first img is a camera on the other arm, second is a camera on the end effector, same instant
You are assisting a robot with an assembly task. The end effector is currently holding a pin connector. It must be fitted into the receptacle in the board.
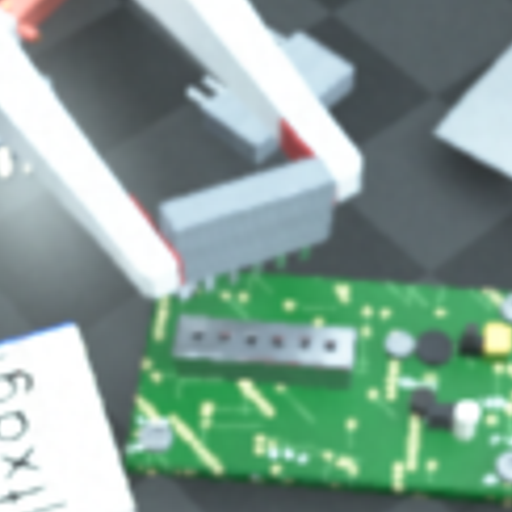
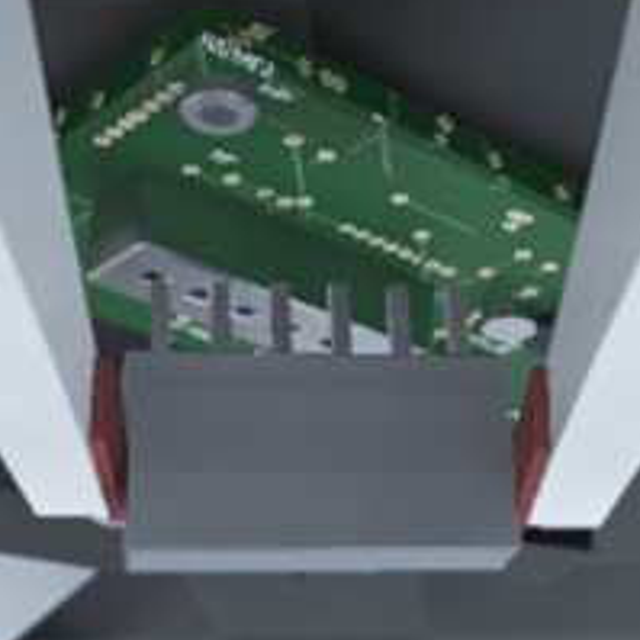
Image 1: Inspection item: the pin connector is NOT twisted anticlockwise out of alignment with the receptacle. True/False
False

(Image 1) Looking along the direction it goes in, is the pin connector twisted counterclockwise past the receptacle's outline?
Yes.

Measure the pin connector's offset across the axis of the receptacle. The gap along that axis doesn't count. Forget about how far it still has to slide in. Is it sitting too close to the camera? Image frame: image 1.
No

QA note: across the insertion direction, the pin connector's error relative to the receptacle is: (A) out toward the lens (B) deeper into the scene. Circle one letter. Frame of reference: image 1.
B

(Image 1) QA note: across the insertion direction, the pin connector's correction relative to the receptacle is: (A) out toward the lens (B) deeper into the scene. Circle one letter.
A

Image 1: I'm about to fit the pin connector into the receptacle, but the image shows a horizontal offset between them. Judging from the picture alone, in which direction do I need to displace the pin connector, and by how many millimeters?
Right, 3.3 mm.

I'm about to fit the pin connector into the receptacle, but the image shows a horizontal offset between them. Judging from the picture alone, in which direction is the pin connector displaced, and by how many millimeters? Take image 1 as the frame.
Left, 3.3 mm.

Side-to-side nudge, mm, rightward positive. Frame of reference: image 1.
3.3 mm

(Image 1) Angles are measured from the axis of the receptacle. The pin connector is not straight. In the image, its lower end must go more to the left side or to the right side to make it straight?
right

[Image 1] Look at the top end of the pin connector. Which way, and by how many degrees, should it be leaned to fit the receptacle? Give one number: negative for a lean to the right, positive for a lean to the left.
+5°

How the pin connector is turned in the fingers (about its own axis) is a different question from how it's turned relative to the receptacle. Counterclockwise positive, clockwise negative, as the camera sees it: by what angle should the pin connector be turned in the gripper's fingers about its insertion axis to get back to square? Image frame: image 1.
9°

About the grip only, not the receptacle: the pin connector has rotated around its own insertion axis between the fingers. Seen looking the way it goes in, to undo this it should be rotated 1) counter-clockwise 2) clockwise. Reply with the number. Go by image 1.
1
